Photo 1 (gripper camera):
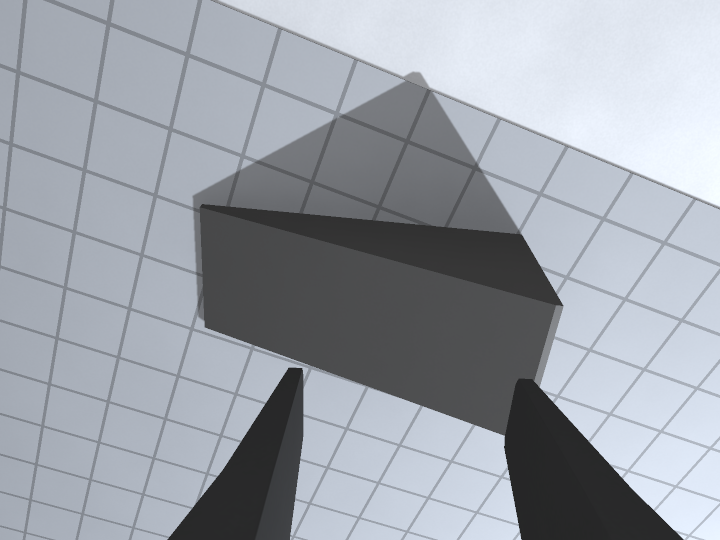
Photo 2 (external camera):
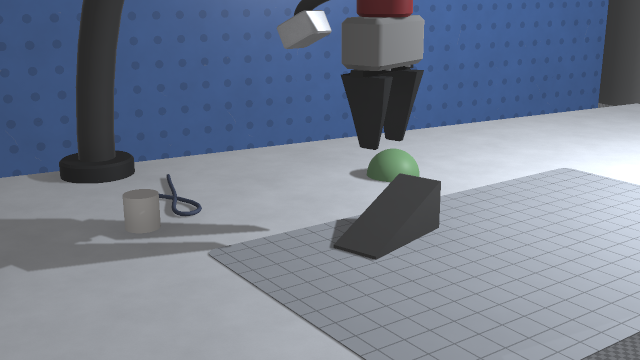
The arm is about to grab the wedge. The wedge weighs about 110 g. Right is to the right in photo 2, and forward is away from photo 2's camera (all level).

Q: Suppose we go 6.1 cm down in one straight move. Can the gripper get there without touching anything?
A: No.
